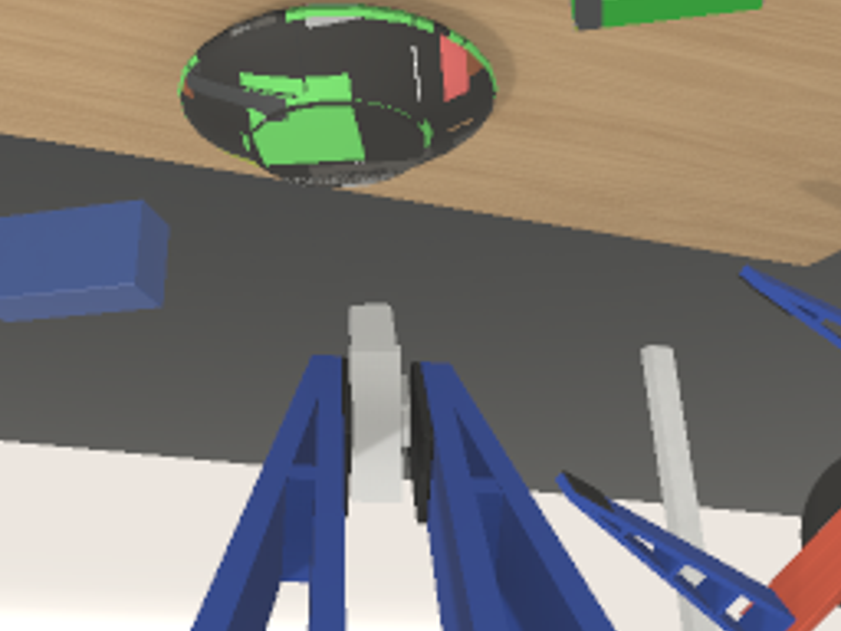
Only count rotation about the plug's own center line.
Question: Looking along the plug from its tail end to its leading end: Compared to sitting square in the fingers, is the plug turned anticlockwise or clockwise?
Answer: Anticlockwise
